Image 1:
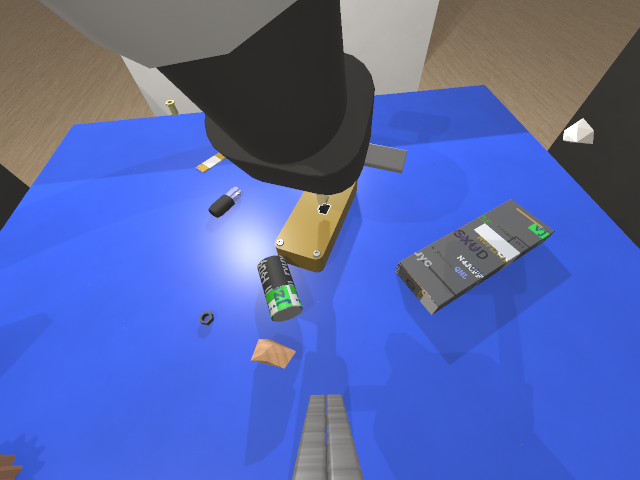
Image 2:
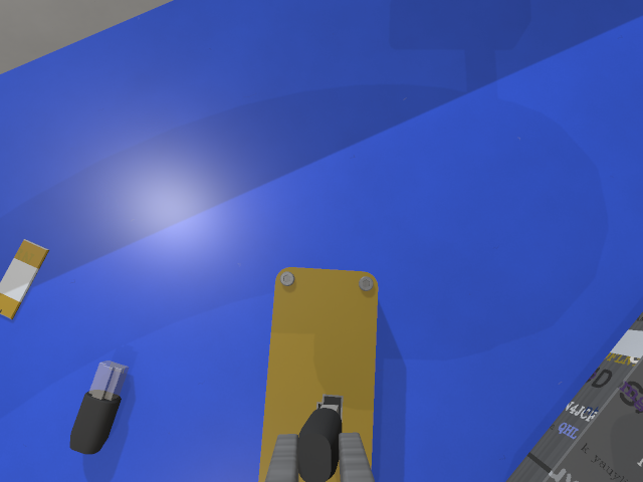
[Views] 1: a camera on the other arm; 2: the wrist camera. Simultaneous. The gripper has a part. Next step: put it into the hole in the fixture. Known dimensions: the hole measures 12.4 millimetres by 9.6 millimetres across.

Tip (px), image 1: (324, 201)
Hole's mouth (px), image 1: (324, 209)
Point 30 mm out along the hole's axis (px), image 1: (323, 186)
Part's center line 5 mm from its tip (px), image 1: (323, 197)
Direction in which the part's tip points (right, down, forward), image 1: [0.11, 0.63, 0.77]
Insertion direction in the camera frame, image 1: [0.03, 0.57, 0.82]
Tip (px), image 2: (330, 420)
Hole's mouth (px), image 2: (331, 412)
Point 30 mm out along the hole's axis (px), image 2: (331, 439)
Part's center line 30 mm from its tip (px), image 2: (319, 446)
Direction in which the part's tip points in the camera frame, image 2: [0.15, 0.21, 0.96]
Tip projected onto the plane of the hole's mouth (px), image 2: (331, 412)
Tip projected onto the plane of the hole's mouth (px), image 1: (324, 209)

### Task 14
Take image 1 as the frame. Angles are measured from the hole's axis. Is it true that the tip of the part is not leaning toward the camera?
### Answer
No

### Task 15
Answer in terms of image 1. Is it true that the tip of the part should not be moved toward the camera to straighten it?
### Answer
Yes

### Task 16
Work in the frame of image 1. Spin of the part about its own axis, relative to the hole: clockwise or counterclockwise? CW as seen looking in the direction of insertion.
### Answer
Counterclockwise

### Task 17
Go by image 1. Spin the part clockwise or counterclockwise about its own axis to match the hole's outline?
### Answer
Clockwise

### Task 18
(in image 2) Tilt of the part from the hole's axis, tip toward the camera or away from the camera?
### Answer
Away

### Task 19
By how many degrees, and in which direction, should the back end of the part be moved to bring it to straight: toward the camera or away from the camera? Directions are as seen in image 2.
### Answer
3°, away from the camera

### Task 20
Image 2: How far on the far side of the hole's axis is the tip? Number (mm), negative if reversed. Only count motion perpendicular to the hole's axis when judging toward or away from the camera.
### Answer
0

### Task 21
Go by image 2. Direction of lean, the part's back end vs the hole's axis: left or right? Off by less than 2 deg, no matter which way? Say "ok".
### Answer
Left
